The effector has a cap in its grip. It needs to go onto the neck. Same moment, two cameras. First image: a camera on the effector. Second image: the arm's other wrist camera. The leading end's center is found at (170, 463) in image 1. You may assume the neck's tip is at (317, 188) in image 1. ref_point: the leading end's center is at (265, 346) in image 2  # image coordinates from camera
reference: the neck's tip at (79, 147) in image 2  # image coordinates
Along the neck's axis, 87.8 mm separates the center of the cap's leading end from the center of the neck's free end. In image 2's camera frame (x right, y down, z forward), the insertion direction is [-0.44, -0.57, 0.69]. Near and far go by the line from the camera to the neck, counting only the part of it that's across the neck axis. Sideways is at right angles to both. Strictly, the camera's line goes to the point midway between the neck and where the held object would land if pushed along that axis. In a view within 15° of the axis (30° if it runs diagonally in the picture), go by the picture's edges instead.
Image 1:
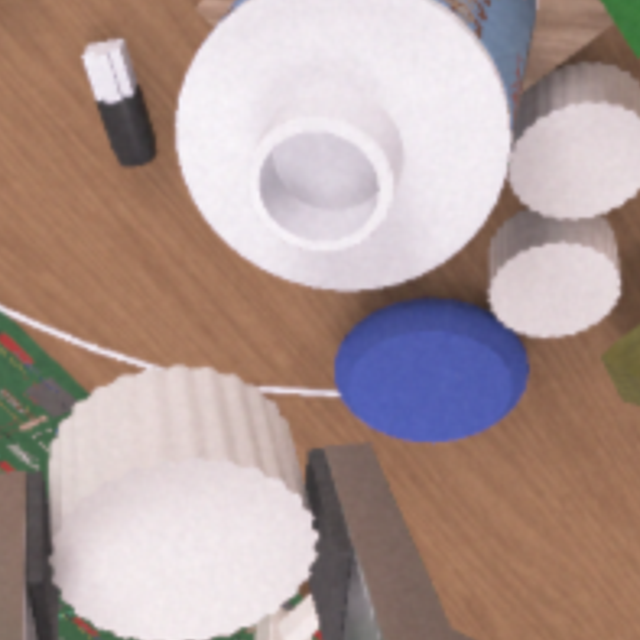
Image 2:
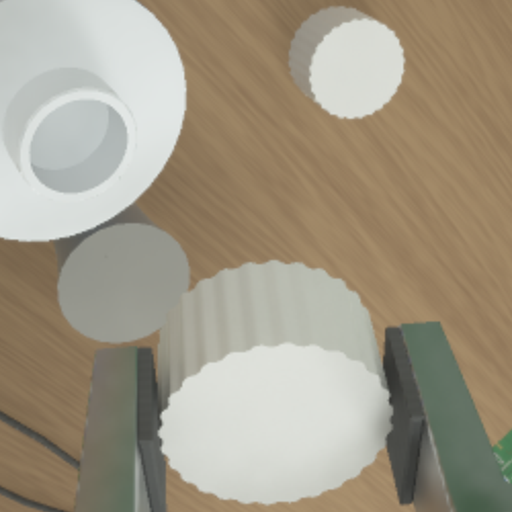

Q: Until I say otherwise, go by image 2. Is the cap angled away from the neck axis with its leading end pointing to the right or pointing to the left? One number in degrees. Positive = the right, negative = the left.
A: 21.0
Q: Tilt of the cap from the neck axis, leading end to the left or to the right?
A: right
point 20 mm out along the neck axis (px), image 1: (296, 237)
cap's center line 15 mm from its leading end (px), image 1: (180, 532)
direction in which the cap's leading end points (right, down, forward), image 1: [-0.06, -0.66, 0.74]
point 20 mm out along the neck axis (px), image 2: (107, 183)
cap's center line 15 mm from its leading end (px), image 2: (274, 408)
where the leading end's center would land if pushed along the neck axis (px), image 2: (95, 138)
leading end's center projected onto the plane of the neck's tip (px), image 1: (296, 190)
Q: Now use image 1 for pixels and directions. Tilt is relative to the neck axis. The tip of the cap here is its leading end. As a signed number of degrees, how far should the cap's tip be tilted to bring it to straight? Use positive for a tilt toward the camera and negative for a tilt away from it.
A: +8.4°
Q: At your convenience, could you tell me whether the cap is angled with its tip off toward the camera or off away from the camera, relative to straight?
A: Away
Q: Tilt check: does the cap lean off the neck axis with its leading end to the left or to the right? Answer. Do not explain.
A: left
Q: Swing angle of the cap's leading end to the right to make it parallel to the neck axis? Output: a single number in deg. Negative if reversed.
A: 21.4
